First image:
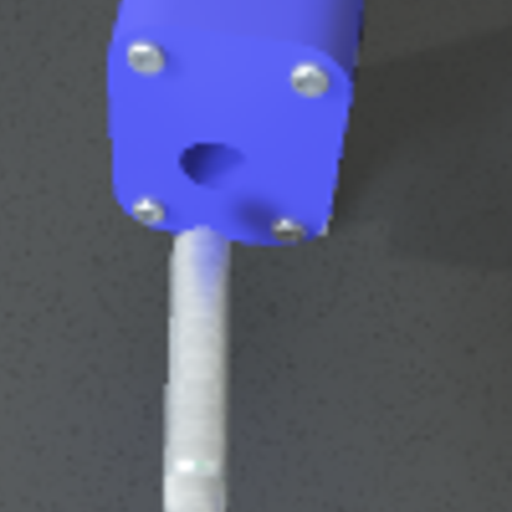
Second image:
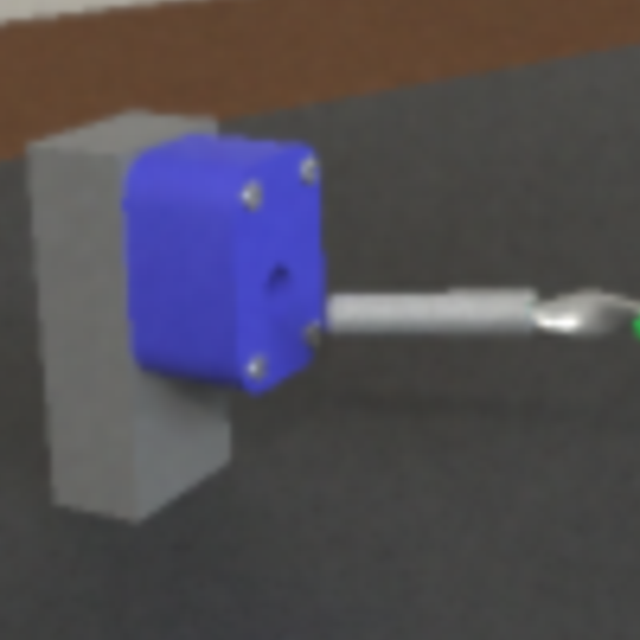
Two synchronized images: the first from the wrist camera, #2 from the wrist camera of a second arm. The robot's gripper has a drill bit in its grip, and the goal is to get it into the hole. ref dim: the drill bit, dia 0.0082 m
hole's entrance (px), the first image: (215, 166)
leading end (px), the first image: (202, 243)
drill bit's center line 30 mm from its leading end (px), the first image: (197, 420)
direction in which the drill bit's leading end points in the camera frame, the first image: [0.02, -0.83, 0.56]
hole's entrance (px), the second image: (278, 293)
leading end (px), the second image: (332, 316)
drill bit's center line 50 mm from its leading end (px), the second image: (594, 314)
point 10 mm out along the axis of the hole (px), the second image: (324, 299)
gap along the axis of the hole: 11.6 mm
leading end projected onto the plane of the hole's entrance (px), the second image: (278, 308)
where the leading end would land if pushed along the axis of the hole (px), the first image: (214, 179)
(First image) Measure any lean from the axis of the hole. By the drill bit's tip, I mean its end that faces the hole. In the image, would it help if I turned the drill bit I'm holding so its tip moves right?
Yes
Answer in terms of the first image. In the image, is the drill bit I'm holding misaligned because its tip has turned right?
No
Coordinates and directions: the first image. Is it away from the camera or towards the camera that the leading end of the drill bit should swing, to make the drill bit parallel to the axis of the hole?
towards
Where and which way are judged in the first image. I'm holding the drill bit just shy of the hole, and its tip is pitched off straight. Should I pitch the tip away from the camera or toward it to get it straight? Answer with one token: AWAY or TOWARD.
TOWARD
